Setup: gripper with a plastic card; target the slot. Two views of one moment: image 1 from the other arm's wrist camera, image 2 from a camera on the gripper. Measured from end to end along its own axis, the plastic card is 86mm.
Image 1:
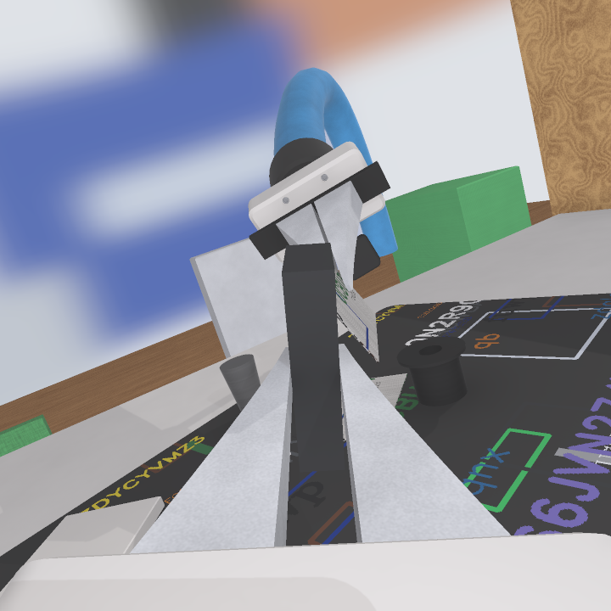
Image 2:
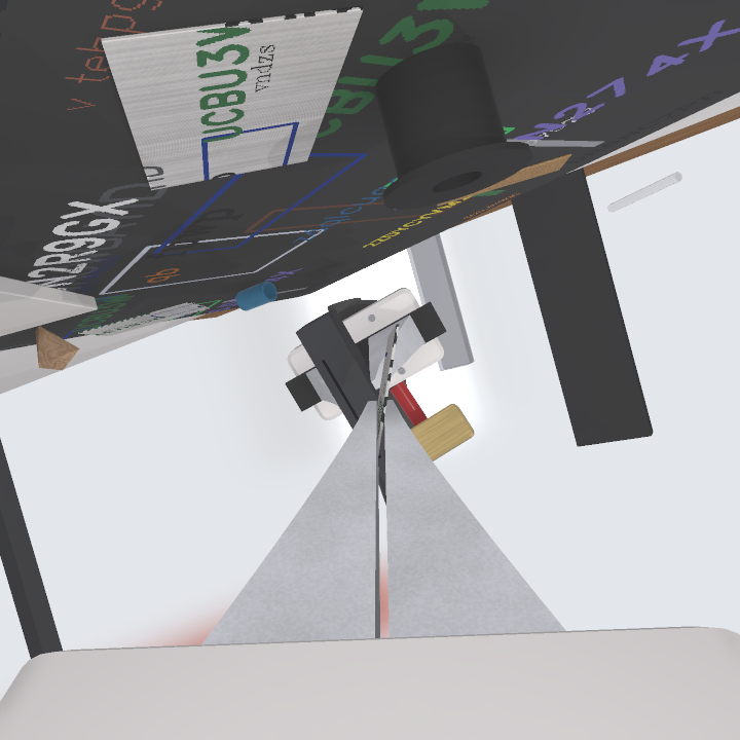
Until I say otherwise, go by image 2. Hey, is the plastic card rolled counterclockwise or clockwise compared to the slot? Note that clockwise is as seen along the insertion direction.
clockwise
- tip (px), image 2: [379, 397]
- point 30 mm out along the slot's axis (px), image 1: [304, 305]
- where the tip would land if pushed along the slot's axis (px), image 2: [379, 390]
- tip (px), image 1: [339, 319]
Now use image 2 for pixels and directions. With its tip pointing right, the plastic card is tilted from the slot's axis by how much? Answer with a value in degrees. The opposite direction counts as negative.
-1
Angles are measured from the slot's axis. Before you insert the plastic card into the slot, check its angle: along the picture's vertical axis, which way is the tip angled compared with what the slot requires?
Down
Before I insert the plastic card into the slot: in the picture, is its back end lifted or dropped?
Lifted
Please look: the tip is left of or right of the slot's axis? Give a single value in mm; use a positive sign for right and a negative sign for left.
13.0
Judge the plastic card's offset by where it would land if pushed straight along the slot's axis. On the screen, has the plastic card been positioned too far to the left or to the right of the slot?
It has been positioned too far to the right.
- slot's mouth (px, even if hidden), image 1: [304, 331]
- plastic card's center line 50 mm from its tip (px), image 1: [344, 294]
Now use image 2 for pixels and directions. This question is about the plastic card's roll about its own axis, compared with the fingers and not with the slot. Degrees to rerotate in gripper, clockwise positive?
-12°
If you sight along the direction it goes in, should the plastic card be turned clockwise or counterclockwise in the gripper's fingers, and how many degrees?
Counterclockwise, 12 degrees
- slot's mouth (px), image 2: [352, 409]
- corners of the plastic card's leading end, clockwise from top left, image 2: [387, 340], [389, 340], [371, 454], [369, 453]
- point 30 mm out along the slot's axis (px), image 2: [348, 426]
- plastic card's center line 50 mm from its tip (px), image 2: [381, 404]
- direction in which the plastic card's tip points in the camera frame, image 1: [-0.12, 0.25, -0.96]
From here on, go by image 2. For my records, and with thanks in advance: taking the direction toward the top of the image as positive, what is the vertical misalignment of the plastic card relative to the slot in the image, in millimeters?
+9.2 mm
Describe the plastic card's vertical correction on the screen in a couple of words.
Move it down
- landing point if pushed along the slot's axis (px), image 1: [341, 332]
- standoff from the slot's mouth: 14.0 mm
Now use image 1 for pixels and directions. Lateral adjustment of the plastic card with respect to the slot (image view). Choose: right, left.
Left
